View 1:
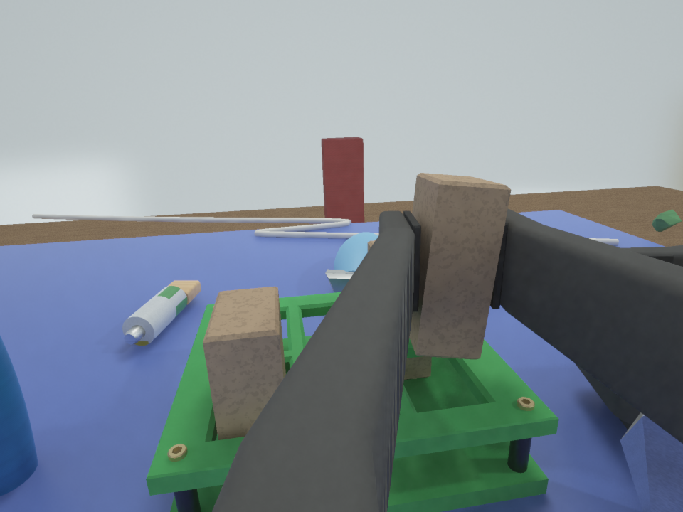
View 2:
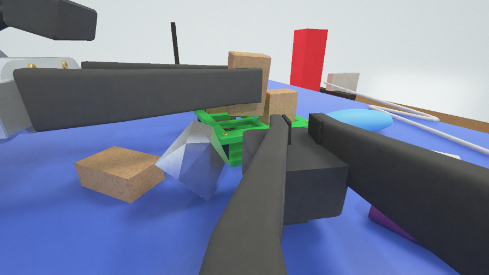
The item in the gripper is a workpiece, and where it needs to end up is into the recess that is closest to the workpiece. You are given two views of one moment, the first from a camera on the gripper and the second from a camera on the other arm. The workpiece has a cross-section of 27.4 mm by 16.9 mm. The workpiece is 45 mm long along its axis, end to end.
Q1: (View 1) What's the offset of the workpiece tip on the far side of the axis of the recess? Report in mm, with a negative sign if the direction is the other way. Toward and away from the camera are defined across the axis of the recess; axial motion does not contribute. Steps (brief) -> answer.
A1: View 1: bottom at (435, 335), recess at (432, 370)
View 2: bottom at (243, 113), recess at (239, 124)
Let g be the gap along the axis, d the offset away from view 1's camera, and s the offset to the right in view 1
s ≈ 0.2 mm
In view 1 it looks 9.9 mm out along the axis: 0.83 g + 0.56 d = 9.9
In view 2 it looks 3.0 mm across the axis (right is positive): 1.0 d + 0.01 s = 3.0
Solving: g = 9.9 mm, d = 3.0 mm
Answer: 3.0
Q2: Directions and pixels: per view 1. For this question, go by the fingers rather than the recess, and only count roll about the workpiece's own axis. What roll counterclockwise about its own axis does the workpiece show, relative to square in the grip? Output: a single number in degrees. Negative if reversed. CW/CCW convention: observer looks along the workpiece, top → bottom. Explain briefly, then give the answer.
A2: Across its bottom, its midline runs from (409, 334) to (461, 337)
Square in the fingers, that would run from (409, 334) to (461, 337)
So it's rolled about 0°
Answer: 0
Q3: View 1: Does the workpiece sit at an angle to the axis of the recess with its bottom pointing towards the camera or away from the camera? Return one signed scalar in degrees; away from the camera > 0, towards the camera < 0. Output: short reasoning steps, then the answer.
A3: If it were straight, the workpiece would be seen about 60° from end-on
It's seen about 66° from end-on
Its top leans 66 - 60 = 6° away from the camera, so its bottom points towards the camera
Answer: -6
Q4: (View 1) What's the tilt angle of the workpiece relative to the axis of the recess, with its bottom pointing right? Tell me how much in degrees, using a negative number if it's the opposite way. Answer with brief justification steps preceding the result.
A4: Bottom at (435, 335)
30 mm back along its center line: (450, 235)
If it were straight, that would be at (440, 236)
The difference has a component of 10.2 px right
At about 3.82 px/mm, that's 10.2 / 3.82 = 2.7 mm
Its top leans asin(2.7 / 30) = 5° that way, so its bottom points left
Answer: -5
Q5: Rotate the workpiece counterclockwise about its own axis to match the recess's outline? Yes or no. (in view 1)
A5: Yes
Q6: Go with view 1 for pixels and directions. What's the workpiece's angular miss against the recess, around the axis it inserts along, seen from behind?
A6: 8 degrees clockwise
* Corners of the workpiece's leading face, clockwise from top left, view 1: (402, 316), (449, 319), (475, 359), (418, 356)
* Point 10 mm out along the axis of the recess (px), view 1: (434, 340)
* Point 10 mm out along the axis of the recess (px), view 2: (239, 112)
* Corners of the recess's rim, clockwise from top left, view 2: (218, 123), (251, 119), (261, 125), (226, 130)
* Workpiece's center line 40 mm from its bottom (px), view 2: (248, 61)
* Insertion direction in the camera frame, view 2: [-0.01, 0.93, 0.38]
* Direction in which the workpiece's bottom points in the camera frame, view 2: [-0.10, 0.88, 0.46]
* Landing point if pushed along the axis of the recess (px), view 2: (243, 124)
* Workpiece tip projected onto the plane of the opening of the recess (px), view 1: (434, 364)
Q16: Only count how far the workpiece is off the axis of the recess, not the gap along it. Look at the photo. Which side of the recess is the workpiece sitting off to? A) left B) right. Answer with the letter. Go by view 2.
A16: B
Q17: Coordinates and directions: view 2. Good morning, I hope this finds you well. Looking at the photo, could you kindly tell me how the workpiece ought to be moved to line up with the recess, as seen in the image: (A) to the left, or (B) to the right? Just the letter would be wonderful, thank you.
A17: A
